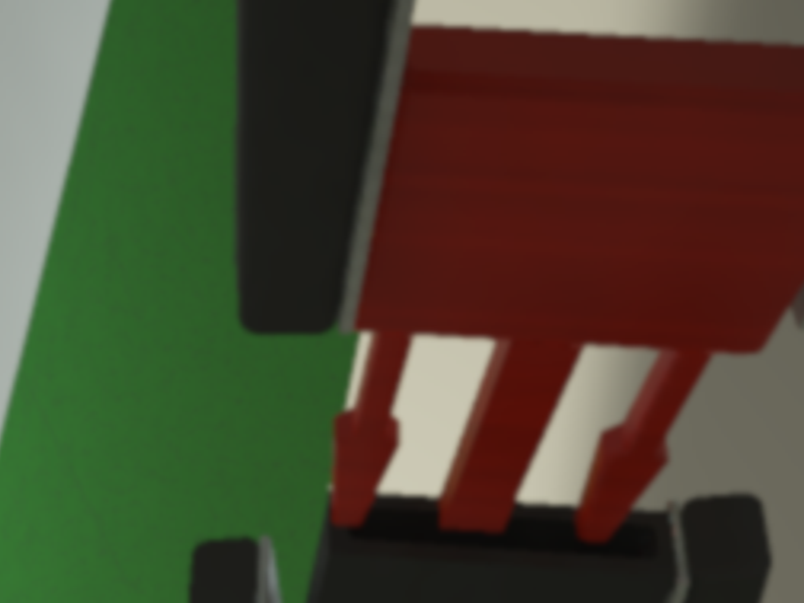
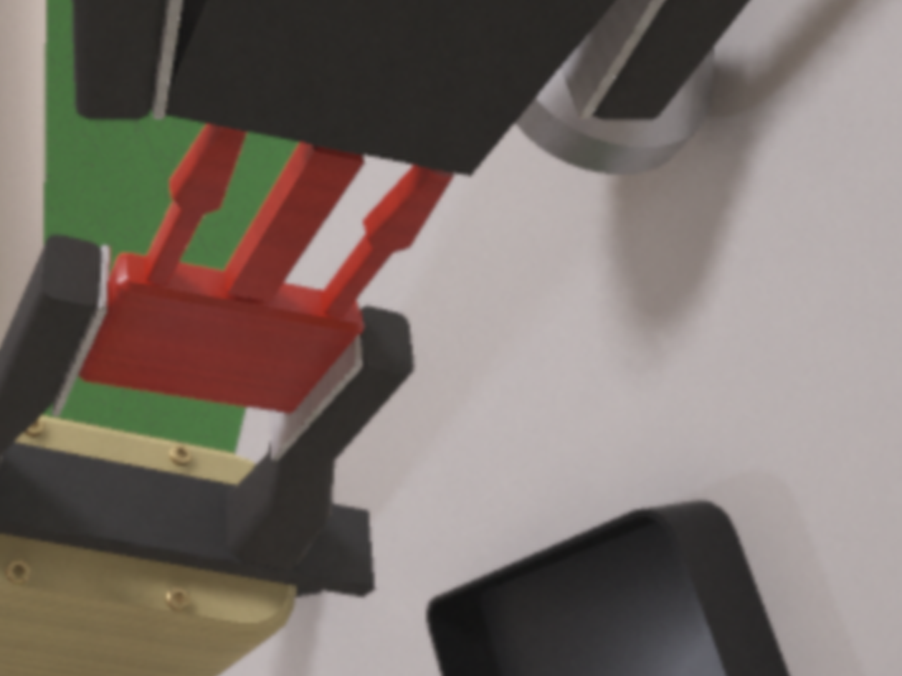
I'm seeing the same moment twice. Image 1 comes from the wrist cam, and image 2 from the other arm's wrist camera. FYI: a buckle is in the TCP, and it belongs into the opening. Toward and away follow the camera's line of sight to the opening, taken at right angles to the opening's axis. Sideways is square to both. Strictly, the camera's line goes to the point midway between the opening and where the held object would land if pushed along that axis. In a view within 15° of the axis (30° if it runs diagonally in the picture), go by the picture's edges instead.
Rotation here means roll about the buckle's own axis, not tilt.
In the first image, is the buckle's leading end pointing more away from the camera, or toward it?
away

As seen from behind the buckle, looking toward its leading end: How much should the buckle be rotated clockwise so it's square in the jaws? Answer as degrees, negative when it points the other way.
-4
